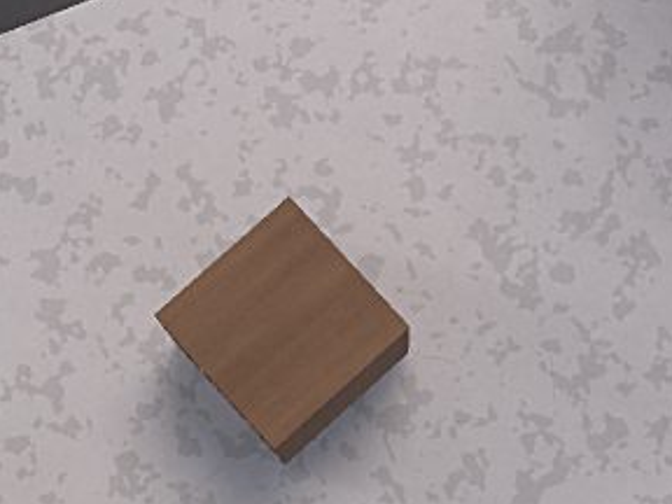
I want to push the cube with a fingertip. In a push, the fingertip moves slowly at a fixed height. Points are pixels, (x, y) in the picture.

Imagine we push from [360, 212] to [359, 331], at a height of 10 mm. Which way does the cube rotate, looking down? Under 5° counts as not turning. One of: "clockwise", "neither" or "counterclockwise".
clockwise
